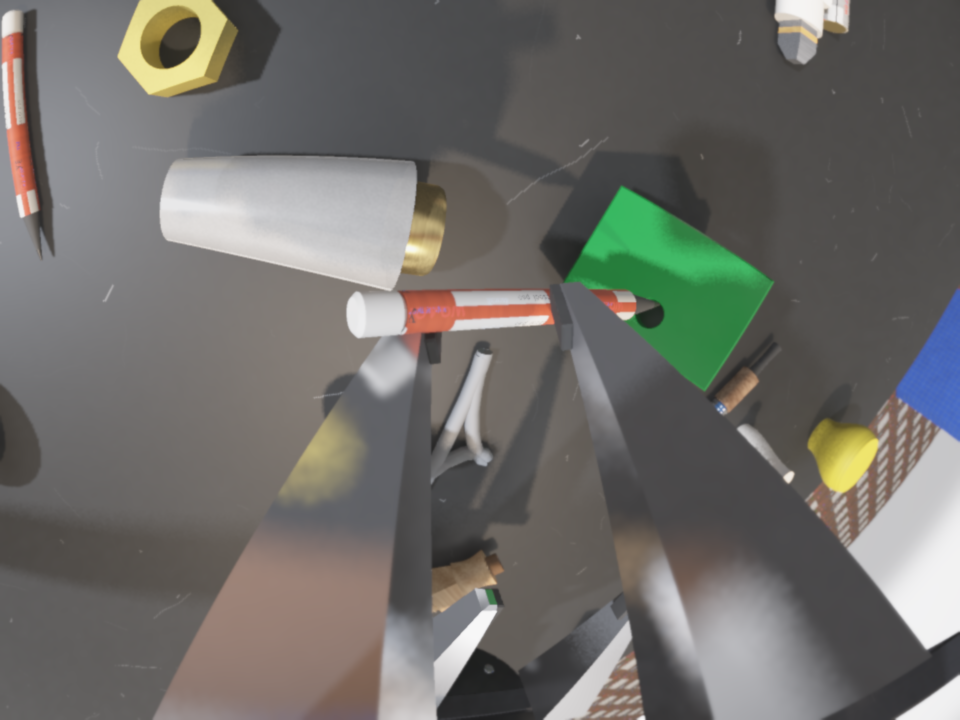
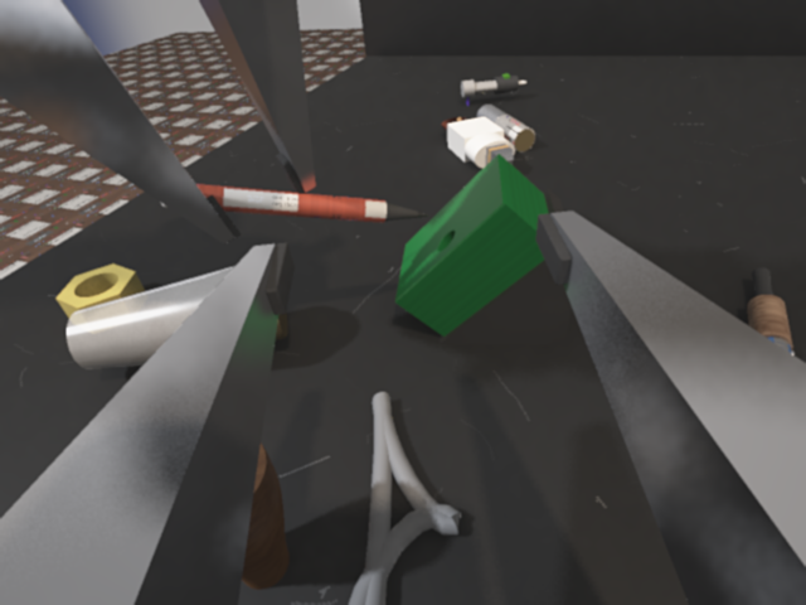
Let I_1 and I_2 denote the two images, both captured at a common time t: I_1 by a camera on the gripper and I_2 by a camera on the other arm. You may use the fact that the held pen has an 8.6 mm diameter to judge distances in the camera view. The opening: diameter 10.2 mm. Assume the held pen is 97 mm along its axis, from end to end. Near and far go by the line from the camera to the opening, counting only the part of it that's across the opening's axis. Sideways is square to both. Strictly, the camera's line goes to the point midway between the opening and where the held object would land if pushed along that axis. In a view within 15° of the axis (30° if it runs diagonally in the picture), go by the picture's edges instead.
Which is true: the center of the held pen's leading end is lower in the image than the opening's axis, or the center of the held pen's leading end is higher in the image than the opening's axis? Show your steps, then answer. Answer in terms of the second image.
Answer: Leading end at (427, 215), opening at (446, 240)
Gap along the axis ≈ 11.9 mm
Pushed straight in, it lands at (449, 232)
Its miss has a component of 8.2 px up in the image
Scale that way ≈ 2.48 px/mm
Offset = 8.2 / 2.48 = 3.3 mm
Answer: higher

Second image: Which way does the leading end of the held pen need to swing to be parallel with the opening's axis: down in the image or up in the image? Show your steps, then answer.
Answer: Leading end at (427, 215)
50 mm back along its center line: (301, 205)
If it were straight, that would be at (325, 133)
The difference has a component of 70.4 px down in the image
At about 2.72 px/mm, that's 70.4 / 2.72 = 25.9 mm
Its tail end leans asin(25.9 / 50) = 31° that way, so its leading end points up in the image
Answer: down

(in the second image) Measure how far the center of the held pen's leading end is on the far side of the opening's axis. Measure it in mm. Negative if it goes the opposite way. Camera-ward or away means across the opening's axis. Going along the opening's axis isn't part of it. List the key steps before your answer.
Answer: Leading end at (427, 215), opening at (446, 240)
Gap along the axis ≈ 11.9 mm
Pushed straight in, it lands at (449, 232)
Its miss has a component of 2.5 px farther from the camera
Scale that way ≈ 0.81 px/mm
Offset = 2.5 / 0.81 = 3.1 mm
Answer: 3.1
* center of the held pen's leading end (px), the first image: (659, 304)
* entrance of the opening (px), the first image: (649, 313)
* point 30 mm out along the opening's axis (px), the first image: (644, 310)
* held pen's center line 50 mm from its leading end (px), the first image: (543, 306)
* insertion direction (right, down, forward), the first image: [0.39, -0.07, 0.92]
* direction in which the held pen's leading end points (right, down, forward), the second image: [0.95, 0.02, 0.31]
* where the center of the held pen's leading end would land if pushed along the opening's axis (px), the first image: (659, 305)
